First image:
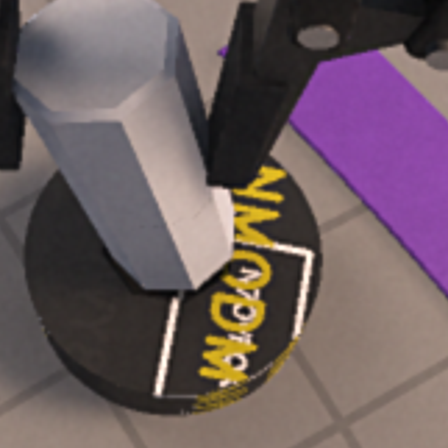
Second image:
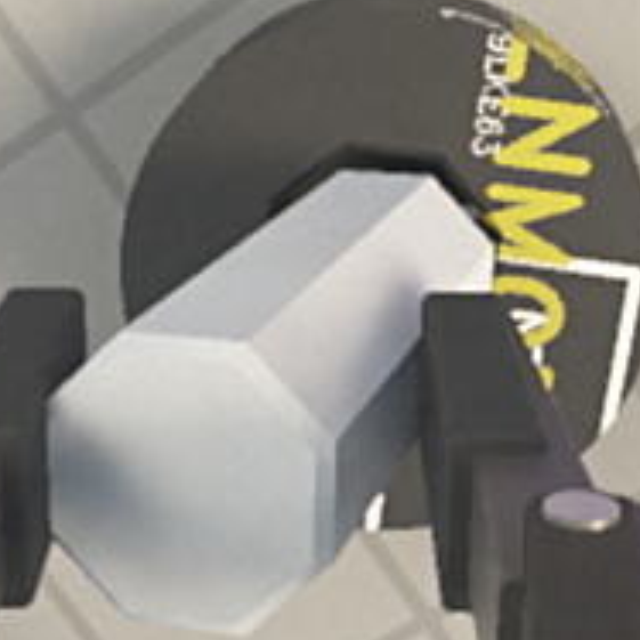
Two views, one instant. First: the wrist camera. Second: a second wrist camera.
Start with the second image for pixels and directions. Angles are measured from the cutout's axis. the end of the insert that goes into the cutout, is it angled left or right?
right

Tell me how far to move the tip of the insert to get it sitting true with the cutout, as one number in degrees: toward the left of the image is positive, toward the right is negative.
11°

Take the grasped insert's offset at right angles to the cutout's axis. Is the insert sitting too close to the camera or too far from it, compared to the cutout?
Too far
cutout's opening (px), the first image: [169, 239]
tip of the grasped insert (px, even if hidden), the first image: [174, 236]
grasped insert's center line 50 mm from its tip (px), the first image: [115, 102]
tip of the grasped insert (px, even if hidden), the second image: [385, 278]
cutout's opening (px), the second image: [379, 261]
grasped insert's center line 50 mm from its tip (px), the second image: [241, 427]
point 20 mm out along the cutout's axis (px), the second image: [367, 316]
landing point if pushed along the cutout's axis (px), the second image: [387, 269]
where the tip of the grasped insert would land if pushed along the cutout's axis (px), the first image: [174, 243]

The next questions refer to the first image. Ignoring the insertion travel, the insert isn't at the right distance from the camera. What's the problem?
It's too close to the camera.

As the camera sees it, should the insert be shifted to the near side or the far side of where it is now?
the far side
